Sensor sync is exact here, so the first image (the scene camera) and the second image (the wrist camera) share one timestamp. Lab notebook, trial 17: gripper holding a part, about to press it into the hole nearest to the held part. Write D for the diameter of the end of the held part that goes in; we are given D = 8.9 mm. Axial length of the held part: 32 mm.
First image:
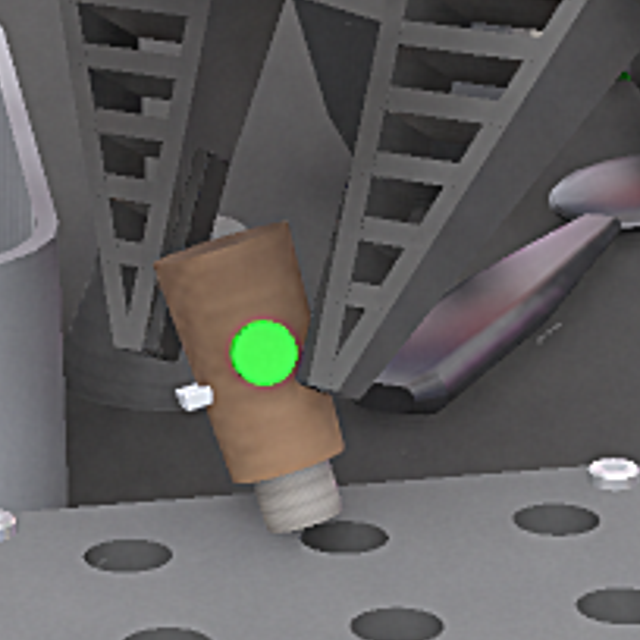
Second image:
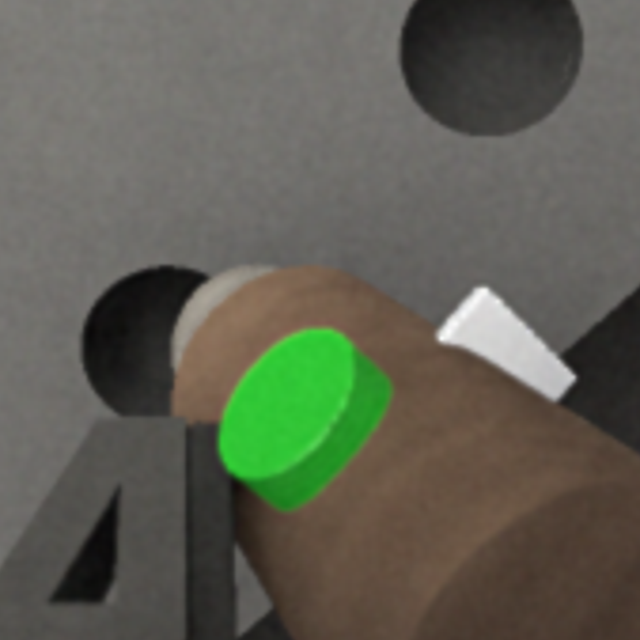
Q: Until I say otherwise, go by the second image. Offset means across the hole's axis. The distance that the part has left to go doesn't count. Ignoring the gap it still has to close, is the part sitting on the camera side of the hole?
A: Yes
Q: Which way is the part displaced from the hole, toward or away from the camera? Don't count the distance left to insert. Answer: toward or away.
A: toward
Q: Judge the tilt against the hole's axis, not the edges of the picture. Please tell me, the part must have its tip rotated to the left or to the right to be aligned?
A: To the right.
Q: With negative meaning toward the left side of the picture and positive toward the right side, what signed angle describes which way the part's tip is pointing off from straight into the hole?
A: -20°
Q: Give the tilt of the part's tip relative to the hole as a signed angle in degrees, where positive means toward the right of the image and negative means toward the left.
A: -20°
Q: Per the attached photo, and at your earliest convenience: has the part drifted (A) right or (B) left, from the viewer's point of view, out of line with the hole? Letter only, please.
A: A
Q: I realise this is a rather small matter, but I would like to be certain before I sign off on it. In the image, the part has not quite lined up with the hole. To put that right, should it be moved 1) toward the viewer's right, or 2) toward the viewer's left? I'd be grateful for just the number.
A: 2
